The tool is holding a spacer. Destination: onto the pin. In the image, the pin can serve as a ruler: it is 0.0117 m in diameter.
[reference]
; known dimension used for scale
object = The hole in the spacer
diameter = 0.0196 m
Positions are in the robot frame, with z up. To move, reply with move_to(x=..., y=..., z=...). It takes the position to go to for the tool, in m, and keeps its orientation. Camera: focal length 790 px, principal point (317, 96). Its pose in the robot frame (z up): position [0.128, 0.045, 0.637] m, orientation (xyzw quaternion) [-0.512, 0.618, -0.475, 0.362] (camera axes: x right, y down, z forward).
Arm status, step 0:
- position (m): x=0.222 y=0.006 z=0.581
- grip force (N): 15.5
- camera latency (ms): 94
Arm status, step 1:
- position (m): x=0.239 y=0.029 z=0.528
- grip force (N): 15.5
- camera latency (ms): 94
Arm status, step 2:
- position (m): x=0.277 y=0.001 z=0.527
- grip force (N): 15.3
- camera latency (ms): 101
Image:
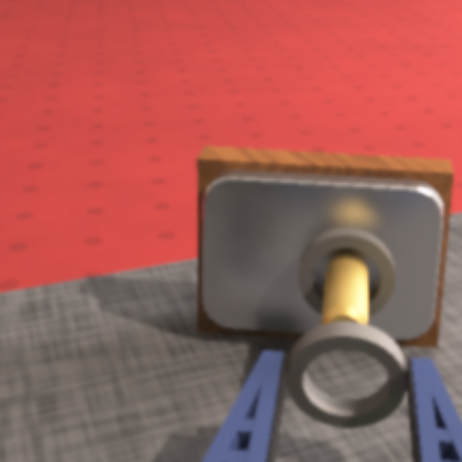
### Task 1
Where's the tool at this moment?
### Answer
x=0.277 y=0.001 z=0.527
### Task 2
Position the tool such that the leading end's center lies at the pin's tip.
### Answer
move_to(x=0.291, y=-0.002, z=0.528)
